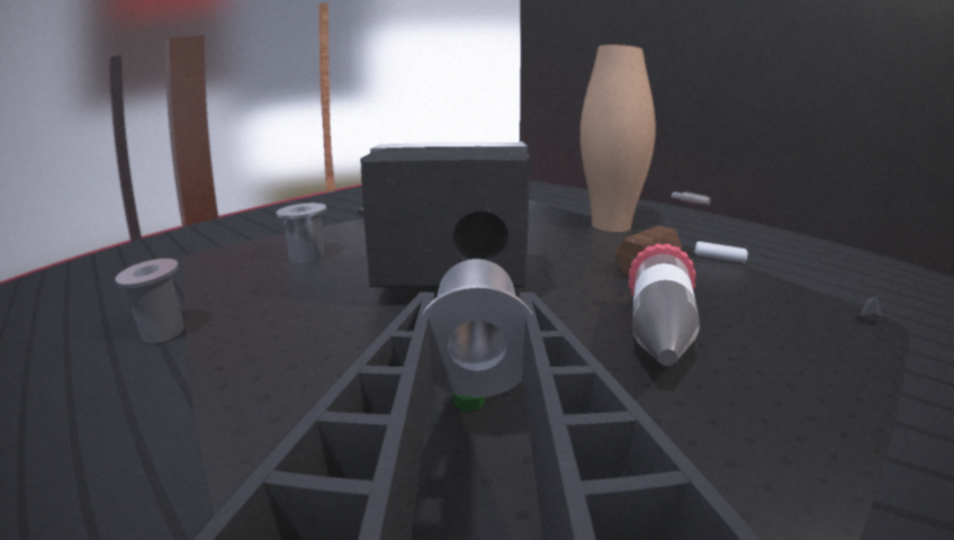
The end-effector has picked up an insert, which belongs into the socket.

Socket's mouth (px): [480, 238]
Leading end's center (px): [476, 295]
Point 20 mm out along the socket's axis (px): [481, 252]
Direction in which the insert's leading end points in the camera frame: [-0.01, -0.36, 0.93]
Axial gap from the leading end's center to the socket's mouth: 63.4 mm
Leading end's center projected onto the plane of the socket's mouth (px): [476, 238]
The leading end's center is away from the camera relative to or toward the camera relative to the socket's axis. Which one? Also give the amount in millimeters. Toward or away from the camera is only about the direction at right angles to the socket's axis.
Toward, 0.4 mm
